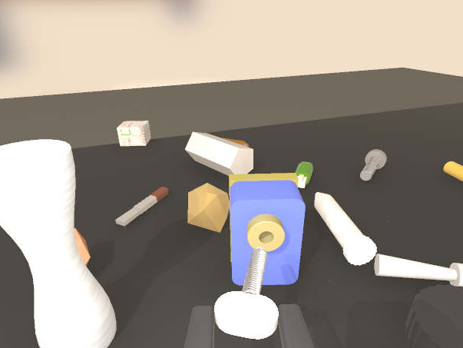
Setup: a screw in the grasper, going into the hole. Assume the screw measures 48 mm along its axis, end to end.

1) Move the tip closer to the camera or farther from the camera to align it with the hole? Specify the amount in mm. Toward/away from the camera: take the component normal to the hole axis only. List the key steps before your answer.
Tip at (260, 253), hole at (266, 237)
Gap along the axis ≈ 29.0 mm
Pushed straight in, it lands at (255, 221)
Its miss has a component of 17.8 px closer to the camera
Scale that way ≈ 1.38 px/mm
Offset = 17.8 / 1.38 = 12.9 mm
So: Farther, 12.9 mm
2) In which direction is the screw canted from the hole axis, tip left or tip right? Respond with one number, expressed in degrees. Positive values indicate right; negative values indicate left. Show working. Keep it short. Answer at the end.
Tip at (260, 253)
30 mm back along its center line: (249, 297)
If it were straight, that would be at (267, 299)
The difference has a component of 16.9 px left
At about 2.36 px/mm, that's 16.9 / 2.36 = 7.2 mm
Its back end leans asin(7.2 / 30) = 14° that way, so its tip points right
So: +14
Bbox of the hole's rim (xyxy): [258, 231, 273, 243]
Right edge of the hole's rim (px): (273, 236)
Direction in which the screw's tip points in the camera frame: [0.24, -0.45, 0.86]
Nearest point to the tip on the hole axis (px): (272, 270)
